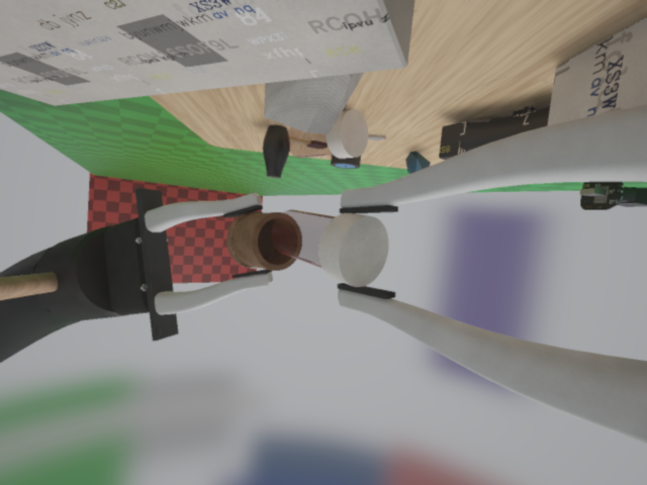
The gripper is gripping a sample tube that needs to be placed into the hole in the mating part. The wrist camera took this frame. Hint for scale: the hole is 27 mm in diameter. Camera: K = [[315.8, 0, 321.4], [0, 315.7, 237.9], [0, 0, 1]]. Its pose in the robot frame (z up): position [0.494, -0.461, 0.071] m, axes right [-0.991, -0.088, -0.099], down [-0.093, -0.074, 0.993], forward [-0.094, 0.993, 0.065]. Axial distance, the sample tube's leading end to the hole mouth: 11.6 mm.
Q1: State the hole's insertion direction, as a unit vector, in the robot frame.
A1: [0.57, 0.82, 0.08]
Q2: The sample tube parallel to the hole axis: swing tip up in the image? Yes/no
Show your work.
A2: Tip at [290, 232]
50 mm back along its center line: [356, 249]
If it were straight, that would be at [358, 234]
The difference has a component of 15.6 px down in the image
At about 2.37 px/mm, that's 15.6 / 2.37 = 6.6 mm
Its rear end leans asin(6.6 / 50) = 8° that way, so its tip points up in the image
Answer: No
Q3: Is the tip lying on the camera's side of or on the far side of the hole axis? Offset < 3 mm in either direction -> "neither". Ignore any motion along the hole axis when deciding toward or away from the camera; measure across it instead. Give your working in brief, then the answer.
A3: Tip at [290, 232], hole at [278, 241]
Gap along the axis ≈ 11.6 mm
Pushed straight in, it lands at [278, 231]
Its miss has a component of 0.4 px towards the camera
Scale that way ≈ 1.49 px/mm
Offset = 0.4 / 1.49 = 0.3 mm
Answer: neither
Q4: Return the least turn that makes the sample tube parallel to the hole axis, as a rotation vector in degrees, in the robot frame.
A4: [6, -4, 0]
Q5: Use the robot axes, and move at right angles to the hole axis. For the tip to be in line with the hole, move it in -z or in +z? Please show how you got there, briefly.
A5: Move down in the image ≈ 5.4 mm, along [-0.04, -0.07, 1.00]
Move away from the camera ≈ 0.3 mm, along [-0.82, 0.57, 0.01]
z: 5.4 × 1.0 + 0.3 × 0.01 = 5.4 mm
Answer: +z
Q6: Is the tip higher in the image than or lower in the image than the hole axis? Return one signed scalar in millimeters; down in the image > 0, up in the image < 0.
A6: -5.4
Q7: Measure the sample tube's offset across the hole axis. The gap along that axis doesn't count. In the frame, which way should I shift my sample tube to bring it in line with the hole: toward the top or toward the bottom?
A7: bottom
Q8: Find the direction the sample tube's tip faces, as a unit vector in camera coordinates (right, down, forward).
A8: [-0.64, -0.16, 0.75]
